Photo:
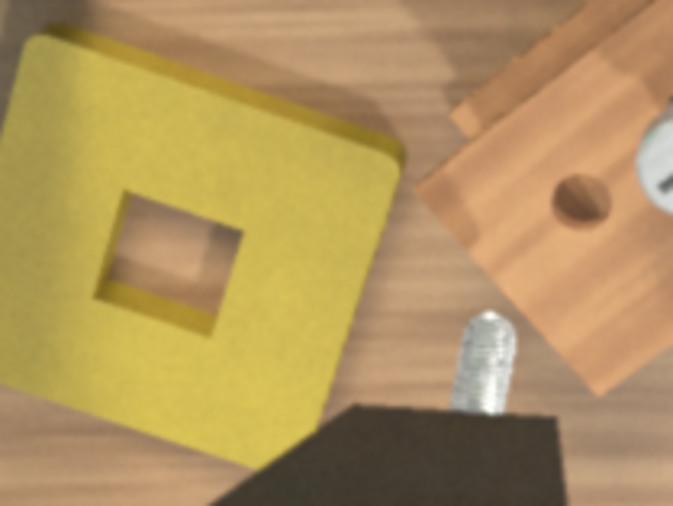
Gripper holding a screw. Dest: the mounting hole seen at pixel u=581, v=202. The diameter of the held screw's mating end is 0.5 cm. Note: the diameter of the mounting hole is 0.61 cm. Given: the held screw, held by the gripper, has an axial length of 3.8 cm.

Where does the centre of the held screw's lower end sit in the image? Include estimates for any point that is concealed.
(489, 335)
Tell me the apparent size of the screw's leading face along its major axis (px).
50
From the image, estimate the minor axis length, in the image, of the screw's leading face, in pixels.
44
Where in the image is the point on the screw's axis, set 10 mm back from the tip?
(480, 385)
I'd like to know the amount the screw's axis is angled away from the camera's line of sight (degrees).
28
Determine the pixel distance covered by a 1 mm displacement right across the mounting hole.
10.1
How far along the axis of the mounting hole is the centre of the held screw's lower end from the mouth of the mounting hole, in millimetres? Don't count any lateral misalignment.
8 mm
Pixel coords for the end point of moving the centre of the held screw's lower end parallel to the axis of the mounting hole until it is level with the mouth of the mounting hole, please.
(500, 299)
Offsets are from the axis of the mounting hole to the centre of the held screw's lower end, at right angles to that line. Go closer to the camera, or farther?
Closer.
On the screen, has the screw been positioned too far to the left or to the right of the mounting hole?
It has been positioned too far to the left.
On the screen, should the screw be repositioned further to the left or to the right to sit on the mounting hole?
It should be repositioned further to the right.
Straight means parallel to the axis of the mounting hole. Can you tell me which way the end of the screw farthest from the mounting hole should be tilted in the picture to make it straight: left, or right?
Left
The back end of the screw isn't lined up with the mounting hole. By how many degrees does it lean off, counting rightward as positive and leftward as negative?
+3°
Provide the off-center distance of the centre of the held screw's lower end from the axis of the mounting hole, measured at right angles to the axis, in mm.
13
